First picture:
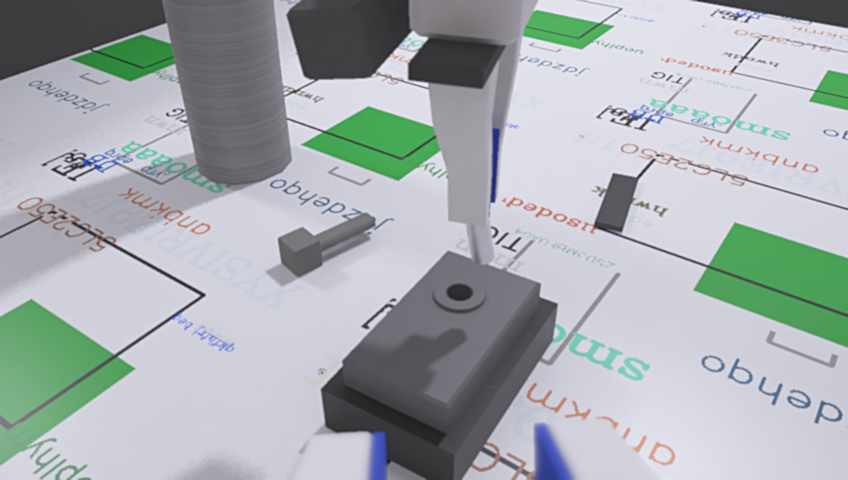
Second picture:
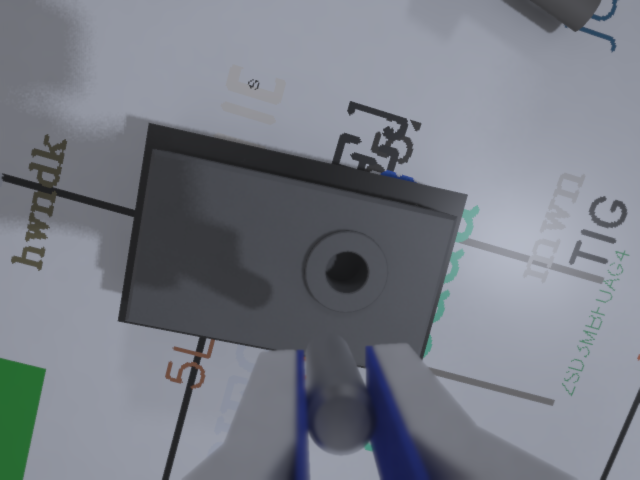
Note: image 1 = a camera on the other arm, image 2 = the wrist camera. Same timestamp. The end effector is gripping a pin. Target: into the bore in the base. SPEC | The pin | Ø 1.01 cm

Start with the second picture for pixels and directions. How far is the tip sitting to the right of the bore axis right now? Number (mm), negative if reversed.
-10.6
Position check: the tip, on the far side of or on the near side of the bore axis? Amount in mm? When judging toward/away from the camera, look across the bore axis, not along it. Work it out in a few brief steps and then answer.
The second picture: tip at [327, 353], bore at [346, 272]
The first picture: tip at [483, 259], bore at [459, 291]
Let g be the gap along the axis, d the offset away from the second picture's camera, and s the offset to the right in the second picture
s ≈ -10.6 mm
In the second picture it looks 14.6 mm out along the axis: 0.27 g + 0.95 d + 0.16 s = 14.6
In the first picture it looks 14.0 mm out along the axis: 0.76 g + 0.01 d + 0.65 s = 14.0
Solving: g = 27.4 mm, d = 9.4 mm
Final answer: far side, 9.4 mm
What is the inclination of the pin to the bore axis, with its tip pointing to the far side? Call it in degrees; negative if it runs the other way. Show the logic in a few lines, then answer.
If it were straight, the pin would be seen about 25° from end-on
It's seen about 15° from end-on
Its rear end leans 25 - 15 = 10° to the near side, so its tip points to the far side
Final answer: 10
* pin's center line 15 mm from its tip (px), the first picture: [478, 230]
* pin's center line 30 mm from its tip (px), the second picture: [338, 403]
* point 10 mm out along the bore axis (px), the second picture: [351, 282]
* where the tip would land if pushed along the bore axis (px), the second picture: [320, 313]
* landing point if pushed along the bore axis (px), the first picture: [480, 307]
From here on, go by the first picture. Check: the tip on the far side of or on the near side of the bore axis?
near side
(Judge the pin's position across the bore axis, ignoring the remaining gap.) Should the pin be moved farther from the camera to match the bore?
Yes
